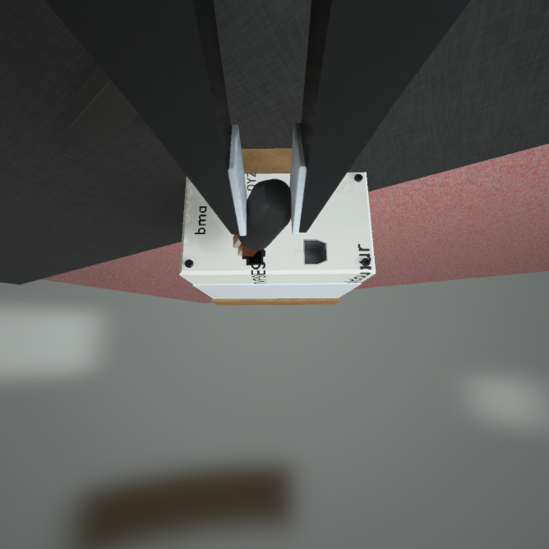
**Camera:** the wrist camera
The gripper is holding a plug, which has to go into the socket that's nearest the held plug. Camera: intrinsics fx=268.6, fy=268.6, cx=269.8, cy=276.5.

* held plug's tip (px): [245, 243]
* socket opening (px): [254, 252]
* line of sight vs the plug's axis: 26 degrees
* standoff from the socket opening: 20.8 mm
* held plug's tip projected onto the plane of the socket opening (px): [249, 257]
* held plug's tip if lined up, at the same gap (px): [251, 238]
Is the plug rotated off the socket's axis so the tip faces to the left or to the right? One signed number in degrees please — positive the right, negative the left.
-20
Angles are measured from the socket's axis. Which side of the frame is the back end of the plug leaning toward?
Right
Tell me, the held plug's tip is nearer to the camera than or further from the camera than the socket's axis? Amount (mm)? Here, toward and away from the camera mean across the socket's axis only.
1.9 mm nearer
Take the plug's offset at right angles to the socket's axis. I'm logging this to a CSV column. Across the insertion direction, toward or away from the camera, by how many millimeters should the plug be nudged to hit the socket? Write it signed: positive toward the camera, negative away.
-1.9
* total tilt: 20 degrees
